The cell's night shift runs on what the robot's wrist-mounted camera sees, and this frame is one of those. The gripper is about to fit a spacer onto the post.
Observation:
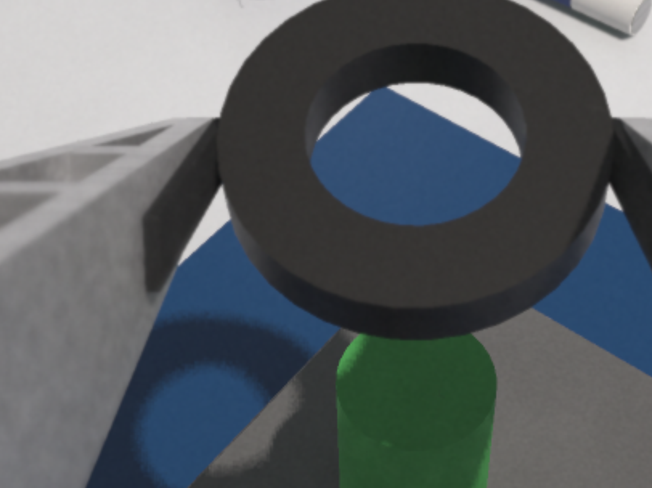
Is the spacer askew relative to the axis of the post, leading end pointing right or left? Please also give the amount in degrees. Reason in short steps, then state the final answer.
Leading end at (416, 168)
10 mm back along its center line: (415, 114)
If it were straight, that would be at (417, 101)
The difference has a component of 2.1 px left
At about 9.87 px/mm, that's 2.1 / 9.87 = 0.2 mm
Its rear end leans asin(0.2 / 10) = 1° that way, so its leading end points right
=> right, 1 deg
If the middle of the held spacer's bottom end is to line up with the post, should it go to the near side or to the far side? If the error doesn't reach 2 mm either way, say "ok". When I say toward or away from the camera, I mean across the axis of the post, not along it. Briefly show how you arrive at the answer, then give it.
Leading end at (416, 168), post at (416, 380)
Gap along the axis ≈ 39.7 mm
Pushed straight on, it lands at (410, 381)
Its miss has a component of 1.5 px to the near side
Scale that way ≈ 6.66 px/mm
Offset = 1.5 / 6.66 = 0.2 mm
=> ok
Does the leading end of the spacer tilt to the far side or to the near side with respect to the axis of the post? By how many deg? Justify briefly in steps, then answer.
Leading end at (416, 168)
10 mm back along its center line: (415, 114)
If it were straight, that would be at (417, 101)
The difference has a component of 11.7 px to the near side
At about 6.94 px/mm, that's 11.7 / 6.94 = 1.7 mm
Its rear end leans asin(1.7 / 10) = 10° that way, so its leading end points to the far side
=> far side, 10 deg
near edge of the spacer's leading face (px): (411, 341)
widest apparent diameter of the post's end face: 161 px
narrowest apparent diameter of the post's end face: 135 px
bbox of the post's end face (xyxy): [336, 315, 496, 451]
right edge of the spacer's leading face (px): (606, 171)
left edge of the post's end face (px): (336, 378)
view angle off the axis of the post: 34 deg
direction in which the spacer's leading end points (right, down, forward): [0.00, 0.59, 0.81]
